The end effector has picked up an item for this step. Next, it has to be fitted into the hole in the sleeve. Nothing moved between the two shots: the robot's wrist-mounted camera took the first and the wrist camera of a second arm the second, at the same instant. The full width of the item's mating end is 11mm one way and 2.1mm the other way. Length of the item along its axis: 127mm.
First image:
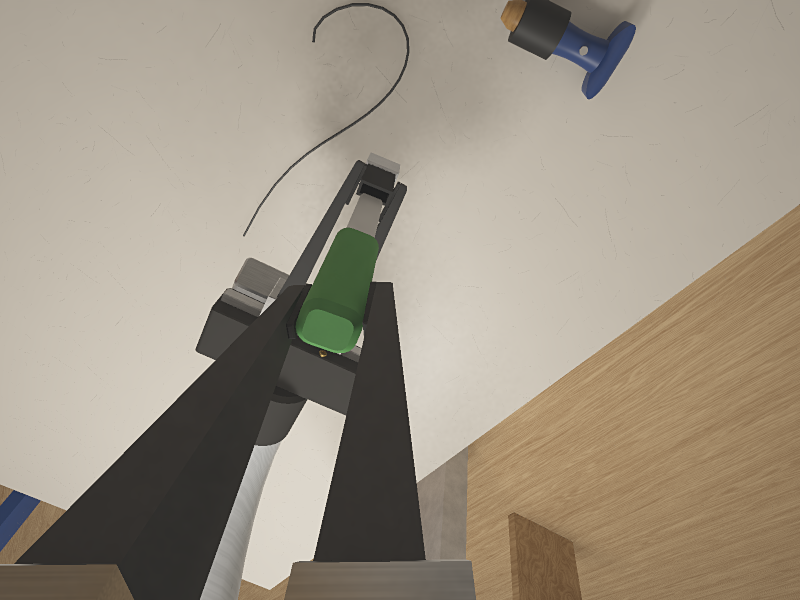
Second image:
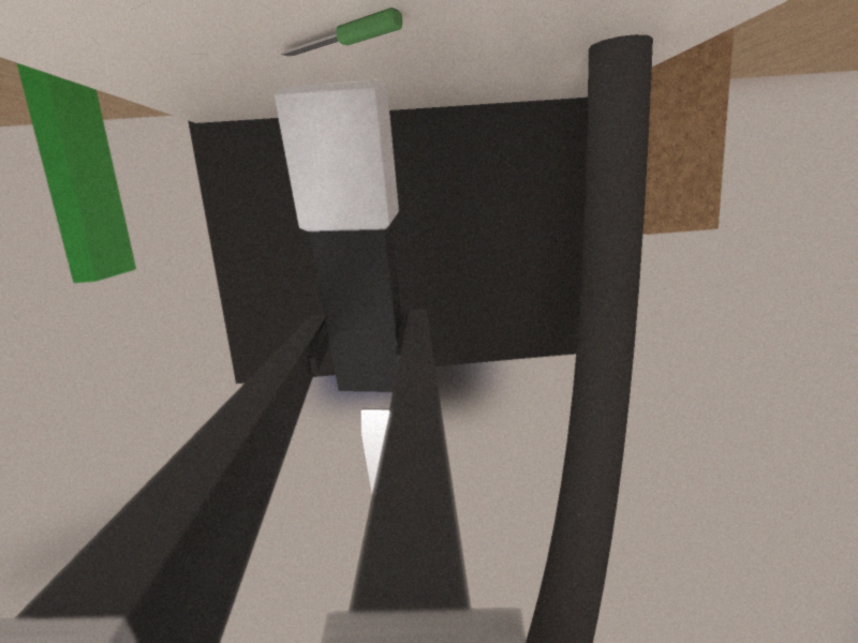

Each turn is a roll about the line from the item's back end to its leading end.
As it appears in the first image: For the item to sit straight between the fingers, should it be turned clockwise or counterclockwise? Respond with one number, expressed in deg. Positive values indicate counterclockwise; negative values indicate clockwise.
24.6
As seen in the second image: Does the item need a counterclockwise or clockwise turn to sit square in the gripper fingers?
Clockwise
